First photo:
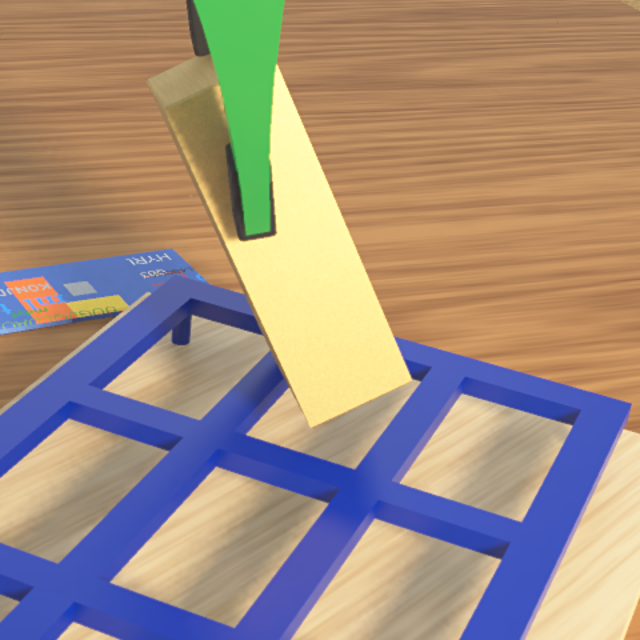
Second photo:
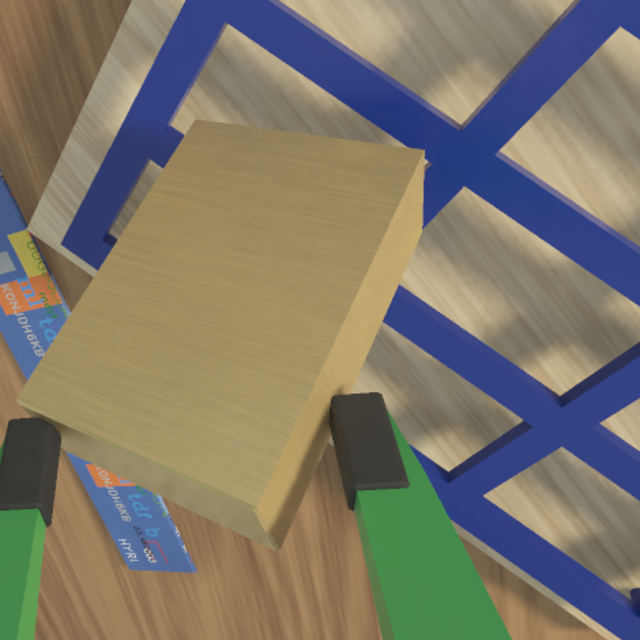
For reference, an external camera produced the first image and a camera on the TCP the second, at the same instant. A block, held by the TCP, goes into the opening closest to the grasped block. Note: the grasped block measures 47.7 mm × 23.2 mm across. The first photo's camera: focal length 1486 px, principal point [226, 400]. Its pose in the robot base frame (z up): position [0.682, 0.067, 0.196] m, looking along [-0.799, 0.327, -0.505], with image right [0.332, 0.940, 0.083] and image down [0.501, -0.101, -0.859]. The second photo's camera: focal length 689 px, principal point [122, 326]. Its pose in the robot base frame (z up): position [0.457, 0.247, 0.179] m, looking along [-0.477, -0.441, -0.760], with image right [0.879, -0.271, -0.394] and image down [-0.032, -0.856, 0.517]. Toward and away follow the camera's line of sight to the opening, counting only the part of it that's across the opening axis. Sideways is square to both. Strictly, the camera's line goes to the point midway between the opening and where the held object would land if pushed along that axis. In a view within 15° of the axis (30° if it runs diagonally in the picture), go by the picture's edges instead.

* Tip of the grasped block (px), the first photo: [339, 372]
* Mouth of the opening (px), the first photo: [338, 397]
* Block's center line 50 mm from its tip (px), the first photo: [249, 169]
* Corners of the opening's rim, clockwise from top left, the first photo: [323, 335], [432, 367], [354, 469], [234, 431]
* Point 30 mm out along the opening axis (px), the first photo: [354, 279]
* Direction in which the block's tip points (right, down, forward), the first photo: [0.41, 0.85, 0.34]
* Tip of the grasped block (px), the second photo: [307, 172]
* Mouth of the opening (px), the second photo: [289, 146]
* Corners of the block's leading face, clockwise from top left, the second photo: [199, 119], [422, 149], [420, 227], [220, 189]
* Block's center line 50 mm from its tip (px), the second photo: [201, 367]
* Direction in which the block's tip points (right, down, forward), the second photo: [0.49, -0.80, 0.34]
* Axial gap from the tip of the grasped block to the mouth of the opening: 10.2 mm
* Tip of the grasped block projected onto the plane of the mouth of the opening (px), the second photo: [315, 156]
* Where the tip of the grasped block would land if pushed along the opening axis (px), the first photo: [334, 411]

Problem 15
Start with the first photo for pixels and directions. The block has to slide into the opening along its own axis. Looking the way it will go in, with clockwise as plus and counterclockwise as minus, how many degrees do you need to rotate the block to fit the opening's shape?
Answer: +34°

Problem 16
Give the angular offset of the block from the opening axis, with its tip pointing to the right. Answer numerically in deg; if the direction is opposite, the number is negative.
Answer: 30

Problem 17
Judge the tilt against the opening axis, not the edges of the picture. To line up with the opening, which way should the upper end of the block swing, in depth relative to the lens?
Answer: Toward the lens

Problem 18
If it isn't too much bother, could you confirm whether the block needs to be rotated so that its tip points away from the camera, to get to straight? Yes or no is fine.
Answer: Yes

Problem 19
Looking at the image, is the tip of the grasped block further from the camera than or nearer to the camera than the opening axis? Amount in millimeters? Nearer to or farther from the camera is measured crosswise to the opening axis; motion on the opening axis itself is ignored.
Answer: Nearer, 6.4 mm
